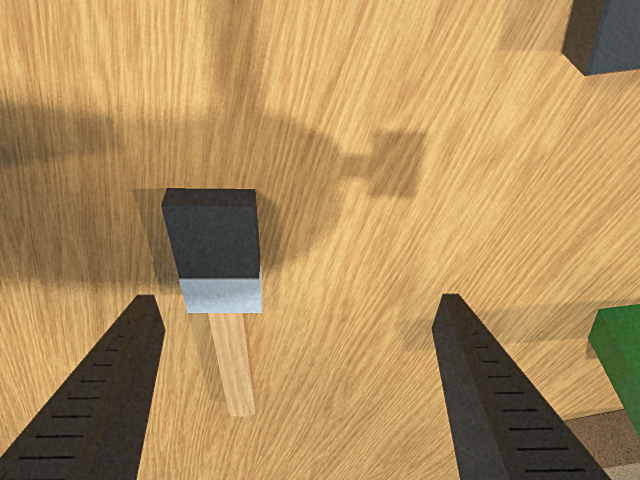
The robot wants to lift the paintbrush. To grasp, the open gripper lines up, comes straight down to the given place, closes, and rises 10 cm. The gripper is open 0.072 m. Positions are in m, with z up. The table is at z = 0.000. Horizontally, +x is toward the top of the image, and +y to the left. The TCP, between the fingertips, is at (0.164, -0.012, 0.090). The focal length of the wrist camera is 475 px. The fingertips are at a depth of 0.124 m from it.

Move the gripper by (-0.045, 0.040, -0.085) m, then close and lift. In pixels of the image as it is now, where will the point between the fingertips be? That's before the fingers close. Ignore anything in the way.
(214, 225)

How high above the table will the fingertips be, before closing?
0.004 m

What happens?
It's held firmly, and lifts cleanly.
